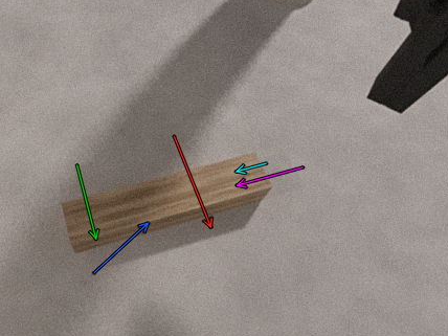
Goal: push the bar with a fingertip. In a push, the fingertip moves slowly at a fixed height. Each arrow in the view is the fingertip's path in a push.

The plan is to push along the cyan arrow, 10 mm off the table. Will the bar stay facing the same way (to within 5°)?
Yes.
